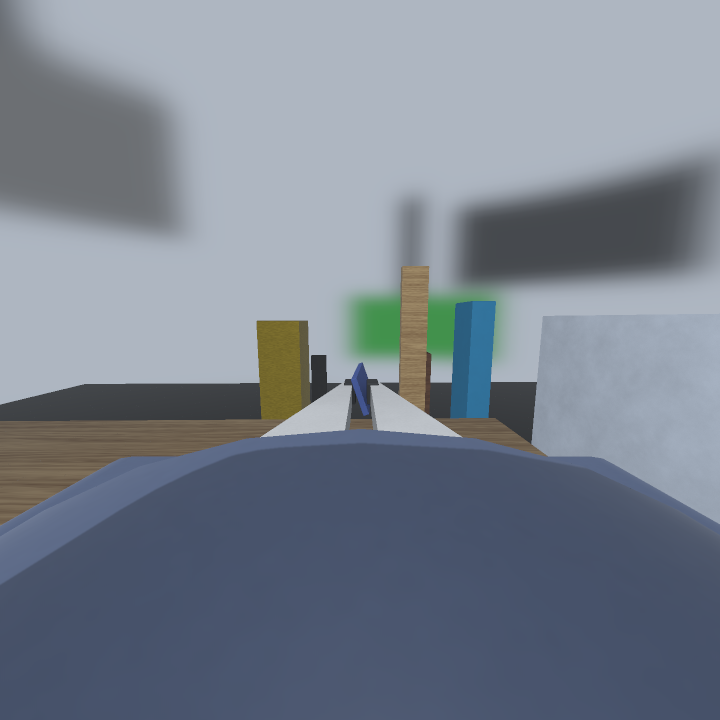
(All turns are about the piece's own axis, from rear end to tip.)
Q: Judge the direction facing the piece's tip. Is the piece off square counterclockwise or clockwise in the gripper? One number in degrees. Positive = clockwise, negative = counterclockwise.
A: +19
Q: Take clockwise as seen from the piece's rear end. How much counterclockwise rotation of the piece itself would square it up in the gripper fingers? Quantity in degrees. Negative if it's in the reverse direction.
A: -19
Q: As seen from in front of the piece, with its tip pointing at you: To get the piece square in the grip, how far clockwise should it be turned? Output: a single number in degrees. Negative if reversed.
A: -19
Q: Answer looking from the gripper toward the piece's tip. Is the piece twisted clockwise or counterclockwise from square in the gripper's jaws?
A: Counterclockwise
